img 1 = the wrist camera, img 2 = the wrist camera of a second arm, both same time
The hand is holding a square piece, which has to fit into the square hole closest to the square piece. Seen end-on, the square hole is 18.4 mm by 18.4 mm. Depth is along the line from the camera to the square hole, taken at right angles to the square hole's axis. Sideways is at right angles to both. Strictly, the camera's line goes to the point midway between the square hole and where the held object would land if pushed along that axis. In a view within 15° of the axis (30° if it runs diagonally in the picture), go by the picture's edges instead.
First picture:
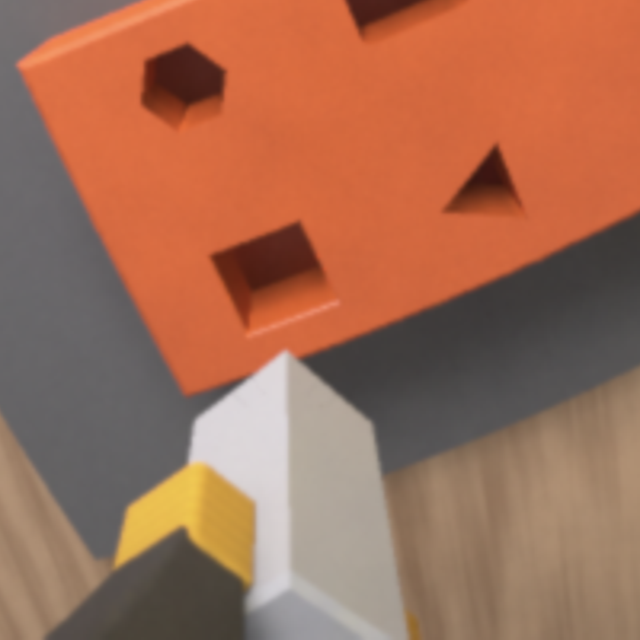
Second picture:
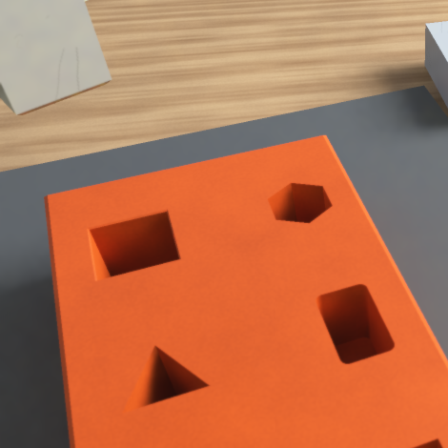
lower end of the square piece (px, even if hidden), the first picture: [283, 419]
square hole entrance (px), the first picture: [274, 279]
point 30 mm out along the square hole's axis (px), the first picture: [273, 354]
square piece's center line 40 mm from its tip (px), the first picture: [285, 597]
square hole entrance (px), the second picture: [133, 243]
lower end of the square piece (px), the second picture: [46, 81]
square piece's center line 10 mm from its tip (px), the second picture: [26, 33]
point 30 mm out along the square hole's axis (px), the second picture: [91, 141]
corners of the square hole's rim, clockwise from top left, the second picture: [88, 228], [166, 210], [179, 258], [96, 279]
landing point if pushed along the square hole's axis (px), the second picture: [117, 247]
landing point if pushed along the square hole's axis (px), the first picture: [282, 294]
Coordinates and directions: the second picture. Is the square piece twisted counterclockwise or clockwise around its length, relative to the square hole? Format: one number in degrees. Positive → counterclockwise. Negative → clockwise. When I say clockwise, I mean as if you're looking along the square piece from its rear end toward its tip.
20
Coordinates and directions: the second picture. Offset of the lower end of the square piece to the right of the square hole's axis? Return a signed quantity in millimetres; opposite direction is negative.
-4
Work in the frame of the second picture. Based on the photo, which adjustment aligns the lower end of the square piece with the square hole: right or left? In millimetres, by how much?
right, 4 mm
